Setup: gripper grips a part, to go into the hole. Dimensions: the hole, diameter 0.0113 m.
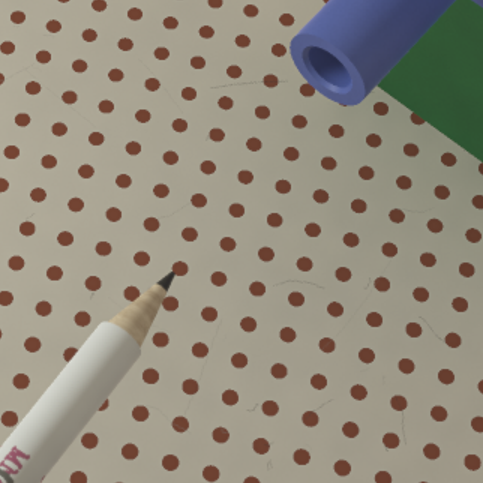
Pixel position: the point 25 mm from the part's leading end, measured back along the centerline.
[98, 367]

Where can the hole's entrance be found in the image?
[327, 70]

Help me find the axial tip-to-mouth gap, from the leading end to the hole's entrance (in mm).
61.3

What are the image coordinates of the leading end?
[173, 273]

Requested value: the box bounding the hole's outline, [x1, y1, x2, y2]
[305, 49, 348, 90]

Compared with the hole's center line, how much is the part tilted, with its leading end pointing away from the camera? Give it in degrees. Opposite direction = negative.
+4

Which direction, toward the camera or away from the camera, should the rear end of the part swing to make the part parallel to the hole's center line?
Away

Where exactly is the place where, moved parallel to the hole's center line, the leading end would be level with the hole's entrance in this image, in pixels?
[362, 71]

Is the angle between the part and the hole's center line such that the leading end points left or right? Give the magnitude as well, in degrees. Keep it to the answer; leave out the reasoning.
4° left

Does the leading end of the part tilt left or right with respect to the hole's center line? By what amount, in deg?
4° left

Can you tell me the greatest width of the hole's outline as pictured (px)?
53

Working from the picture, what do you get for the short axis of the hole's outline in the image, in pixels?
26

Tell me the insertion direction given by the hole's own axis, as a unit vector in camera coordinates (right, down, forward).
[0.65, -0.65, 0.40]

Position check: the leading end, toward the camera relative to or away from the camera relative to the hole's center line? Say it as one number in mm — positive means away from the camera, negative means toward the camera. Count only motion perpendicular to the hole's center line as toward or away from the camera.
-9.9
